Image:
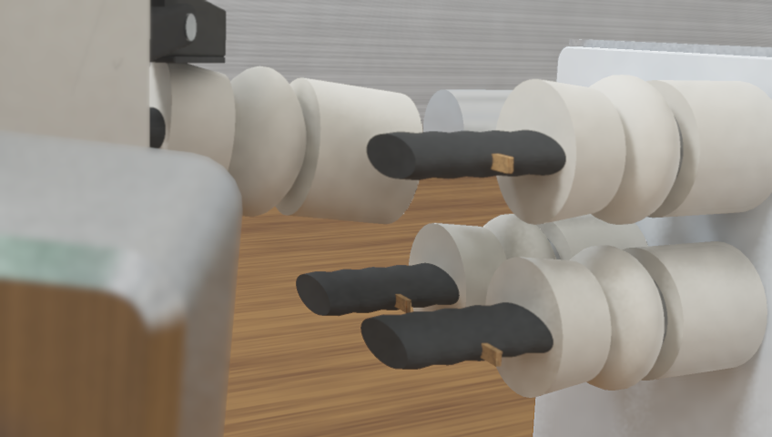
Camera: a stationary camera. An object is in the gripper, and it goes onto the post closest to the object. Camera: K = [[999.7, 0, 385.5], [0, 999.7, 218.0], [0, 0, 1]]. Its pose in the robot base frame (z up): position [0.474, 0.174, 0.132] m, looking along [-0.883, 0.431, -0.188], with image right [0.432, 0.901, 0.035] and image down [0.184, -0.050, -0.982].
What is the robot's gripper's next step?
Swing the object's tail end 7.7° down in the image, pivoting on its leading end. Shift the object 5.8 mm up in the image and 4.3 mm away from the camera. Then push it straight on.
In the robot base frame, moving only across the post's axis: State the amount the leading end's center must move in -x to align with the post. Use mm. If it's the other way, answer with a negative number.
5.0
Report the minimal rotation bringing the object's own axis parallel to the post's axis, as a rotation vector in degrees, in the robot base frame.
[8, 0, 0]
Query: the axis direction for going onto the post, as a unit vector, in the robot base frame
[0.00, 1.00, 0.00]
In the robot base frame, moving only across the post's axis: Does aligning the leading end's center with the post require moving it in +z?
Yes
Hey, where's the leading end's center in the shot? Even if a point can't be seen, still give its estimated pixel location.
(391, 159)
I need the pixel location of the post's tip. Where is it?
(442, 132)
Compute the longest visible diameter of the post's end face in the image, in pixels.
85 px
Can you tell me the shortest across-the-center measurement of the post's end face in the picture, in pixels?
41 px
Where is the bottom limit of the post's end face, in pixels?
(443, 174)
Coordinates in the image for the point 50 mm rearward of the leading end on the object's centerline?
(168, 131)
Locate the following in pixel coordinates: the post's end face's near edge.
(464, 131)
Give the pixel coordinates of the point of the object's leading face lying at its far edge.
(363, 158)
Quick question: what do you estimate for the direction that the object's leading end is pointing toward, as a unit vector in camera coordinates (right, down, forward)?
[0.89, 0.08, 0.46]
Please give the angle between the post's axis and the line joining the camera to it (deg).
61.1°
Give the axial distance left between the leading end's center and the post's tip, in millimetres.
15.2 mm
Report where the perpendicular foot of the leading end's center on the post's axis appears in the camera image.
(383, 133)
